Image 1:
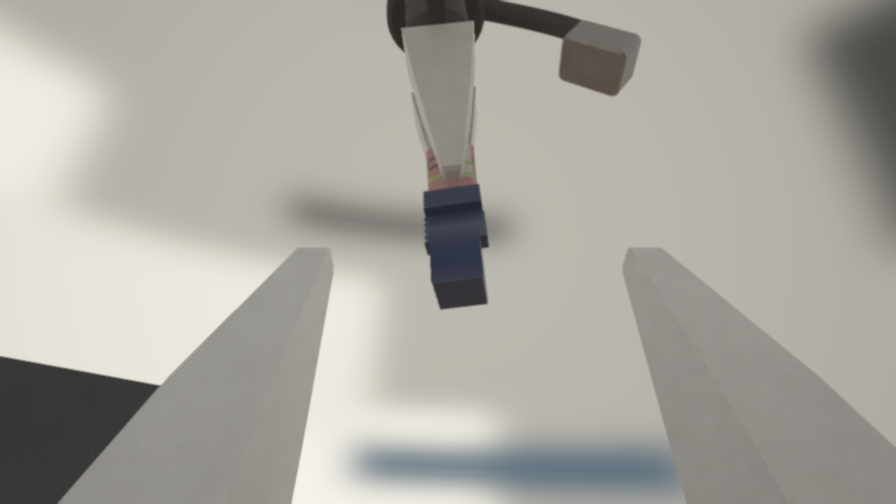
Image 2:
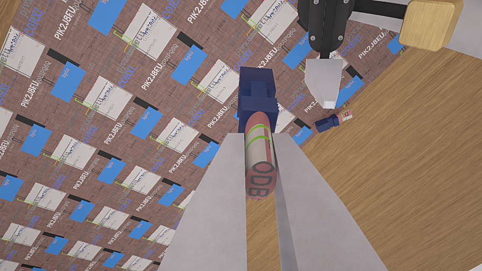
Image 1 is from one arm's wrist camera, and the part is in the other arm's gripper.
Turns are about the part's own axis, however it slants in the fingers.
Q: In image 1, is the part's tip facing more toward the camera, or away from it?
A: toward
